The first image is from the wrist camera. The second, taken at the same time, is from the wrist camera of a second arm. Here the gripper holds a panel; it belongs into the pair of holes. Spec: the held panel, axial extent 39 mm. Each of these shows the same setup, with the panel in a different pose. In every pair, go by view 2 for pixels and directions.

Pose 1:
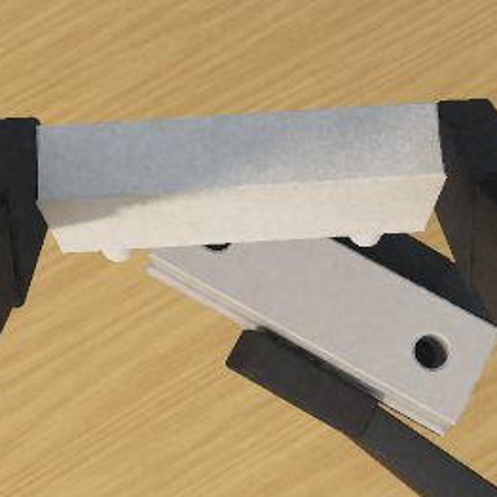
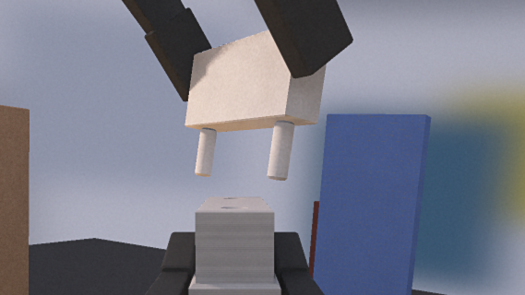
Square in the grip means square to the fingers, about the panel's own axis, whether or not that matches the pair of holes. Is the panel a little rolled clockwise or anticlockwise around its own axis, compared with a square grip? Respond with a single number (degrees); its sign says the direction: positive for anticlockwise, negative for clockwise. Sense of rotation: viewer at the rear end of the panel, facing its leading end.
1

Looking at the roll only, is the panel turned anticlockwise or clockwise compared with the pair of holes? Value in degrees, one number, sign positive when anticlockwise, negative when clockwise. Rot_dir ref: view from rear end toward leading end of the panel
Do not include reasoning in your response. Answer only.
32

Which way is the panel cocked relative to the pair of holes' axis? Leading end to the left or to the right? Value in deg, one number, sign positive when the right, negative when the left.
-8

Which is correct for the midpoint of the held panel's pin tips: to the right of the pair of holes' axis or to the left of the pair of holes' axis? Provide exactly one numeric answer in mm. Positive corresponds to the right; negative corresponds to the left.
0.4
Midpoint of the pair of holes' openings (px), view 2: (234, 202)
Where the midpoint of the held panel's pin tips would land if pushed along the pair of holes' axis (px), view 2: (236, 199)

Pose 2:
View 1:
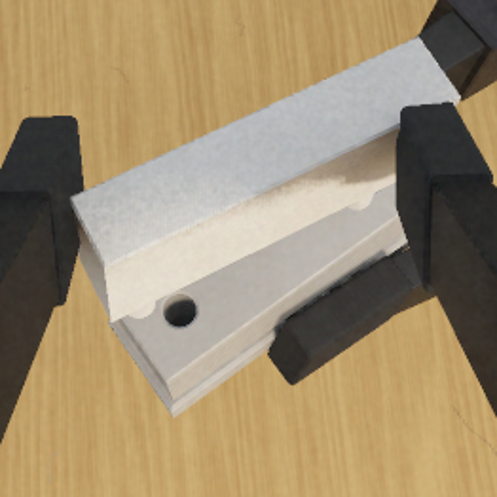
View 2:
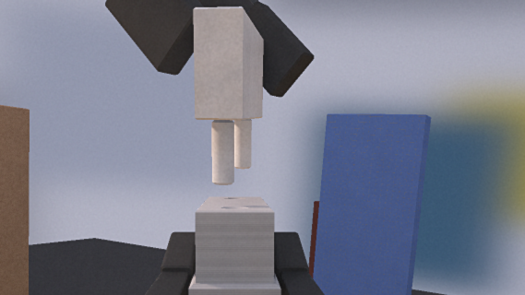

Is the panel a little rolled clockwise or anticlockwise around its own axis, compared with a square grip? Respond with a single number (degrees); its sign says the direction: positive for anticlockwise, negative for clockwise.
27

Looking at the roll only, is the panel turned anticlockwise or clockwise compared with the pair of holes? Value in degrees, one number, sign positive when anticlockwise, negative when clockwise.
-8

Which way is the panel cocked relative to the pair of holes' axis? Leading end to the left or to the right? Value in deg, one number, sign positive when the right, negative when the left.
0

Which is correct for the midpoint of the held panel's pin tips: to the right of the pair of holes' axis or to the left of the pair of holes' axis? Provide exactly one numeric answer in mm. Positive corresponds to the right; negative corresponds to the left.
-0.2
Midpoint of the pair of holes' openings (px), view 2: (234, 202)
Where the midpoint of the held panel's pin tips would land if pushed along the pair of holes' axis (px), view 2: (234, 201)

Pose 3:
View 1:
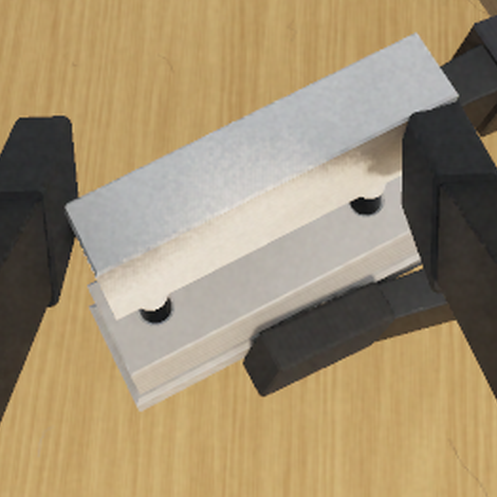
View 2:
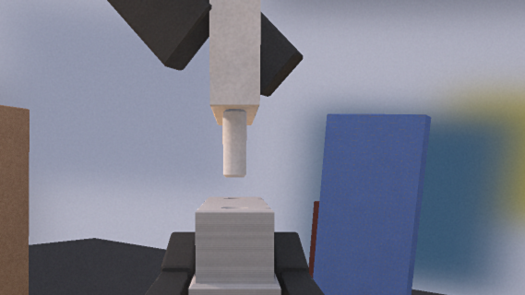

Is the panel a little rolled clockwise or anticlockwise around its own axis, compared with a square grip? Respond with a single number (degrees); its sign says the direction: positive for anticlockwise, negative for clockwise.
26

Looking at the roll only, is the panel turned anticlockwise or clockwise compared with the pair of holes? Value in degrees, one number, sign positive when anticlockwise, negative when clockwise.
0

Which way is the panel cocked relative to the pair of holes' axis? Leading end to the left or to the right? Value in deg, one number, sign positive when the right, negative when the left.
0

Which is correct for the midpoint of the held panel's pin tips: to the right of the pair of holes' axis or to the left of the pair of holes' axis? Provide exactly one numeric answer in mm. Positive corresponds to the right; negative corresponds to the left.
0.0
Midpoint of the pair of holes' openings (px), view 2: (234, 202)
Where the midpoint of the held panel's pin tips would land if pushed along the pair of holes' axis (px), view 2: (234, 202)

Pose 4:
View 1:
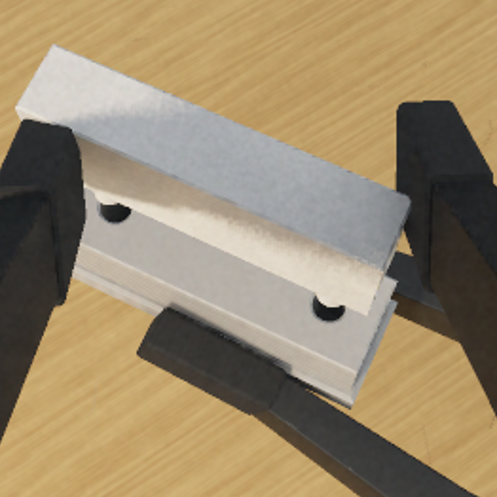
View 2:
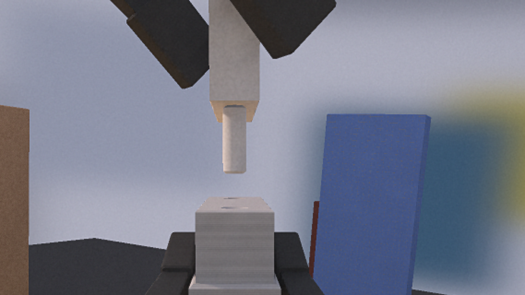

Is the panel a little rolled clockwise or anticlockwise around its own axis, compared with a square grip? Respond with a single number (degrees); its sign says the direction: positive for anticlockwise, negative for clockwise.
-28

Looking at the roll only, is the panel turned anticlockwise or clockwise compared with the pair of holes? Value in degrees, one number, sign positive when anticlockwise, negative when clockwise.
0

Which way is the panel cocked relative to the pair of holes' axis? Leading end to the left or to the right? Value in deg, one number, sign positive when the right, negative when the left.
0

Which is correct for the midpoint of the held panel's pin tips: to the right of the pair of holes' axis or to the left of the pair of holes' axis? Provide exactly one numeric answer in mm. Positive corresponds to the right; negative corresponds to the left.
0.0
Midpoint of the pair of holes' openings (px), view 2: (234, 202)
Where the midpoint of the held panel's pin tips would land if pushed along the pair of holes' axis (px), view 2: (234, 202)
